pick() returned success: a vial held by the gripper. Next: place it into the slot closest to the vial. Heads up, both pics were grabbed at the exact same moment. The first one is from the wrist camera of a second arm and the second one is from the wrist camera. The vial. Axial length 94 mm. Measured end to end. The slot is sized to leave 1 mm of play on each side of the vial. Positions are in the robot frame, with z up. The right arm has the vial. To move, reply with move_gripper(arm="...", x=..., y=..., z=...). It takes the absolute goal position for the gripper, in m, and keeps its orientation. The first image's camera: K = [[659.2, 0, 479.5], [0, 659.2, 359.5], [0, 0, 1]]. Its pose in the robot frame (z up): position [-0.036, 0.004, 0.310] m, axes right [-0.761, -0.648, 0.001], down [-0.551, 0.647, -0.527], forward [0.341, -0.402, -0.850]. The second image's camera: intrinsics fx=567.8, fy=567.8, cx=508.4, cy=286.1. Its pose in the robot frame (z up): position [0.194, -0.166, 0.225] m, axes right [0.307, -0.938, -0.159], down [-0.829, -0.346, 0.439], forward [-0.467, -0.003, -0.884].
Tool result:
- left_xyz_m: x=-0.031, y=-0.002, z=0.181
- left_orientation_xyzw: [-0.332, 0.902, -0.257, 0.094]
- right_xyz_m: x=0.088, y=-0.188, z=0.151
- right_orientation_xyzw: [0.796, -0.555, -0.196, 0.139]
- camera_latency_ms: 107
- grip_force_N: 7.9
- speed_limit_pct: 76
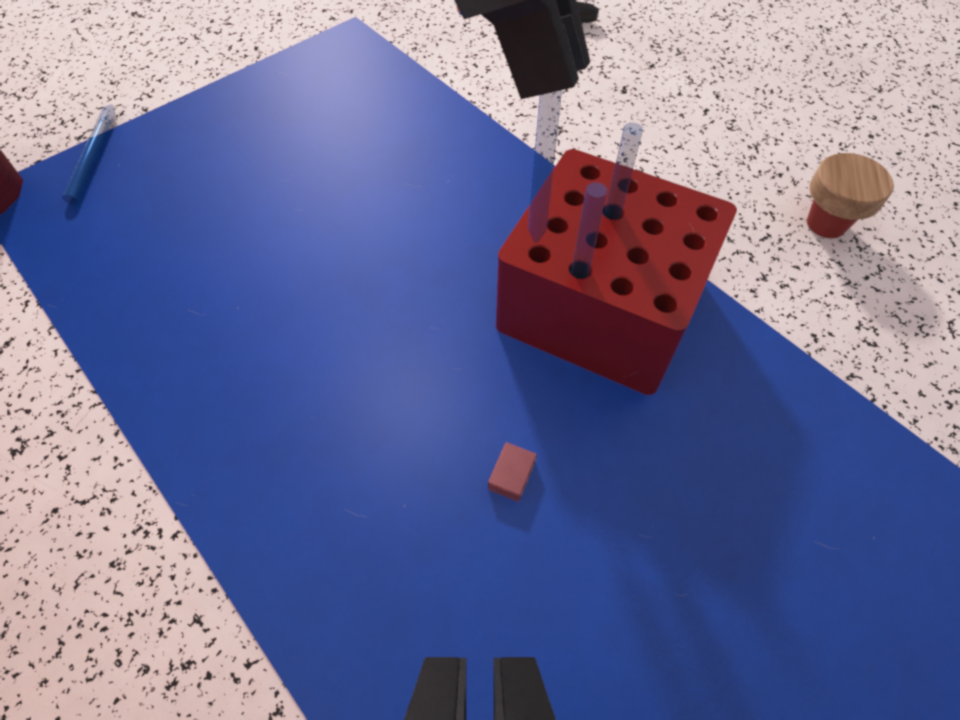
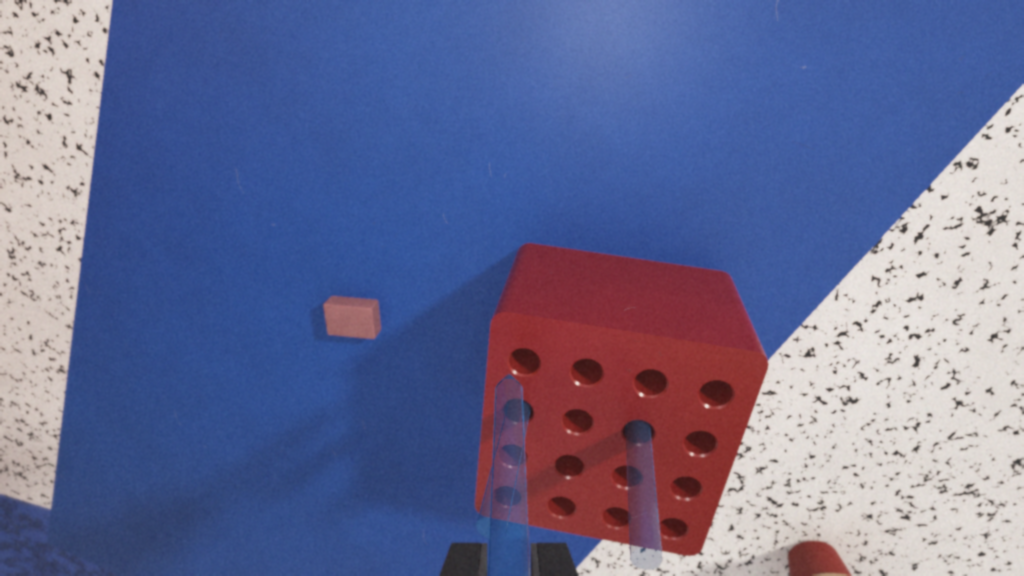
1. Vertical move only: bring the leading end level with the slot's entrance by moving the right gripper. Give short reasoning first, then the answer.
Now at x=0.088, y=-0.188, z=0.151
Move by x=0.000, y=0.000, z=-0.012
x: 0.088 + 0.000 = 0.088
y: -0.188 + 0.000 = -0.188
z: 0.151 - 0.012 = 0.139
=> move_gripper(arm="right", x=0.088, y=-0.188, z=0.139)
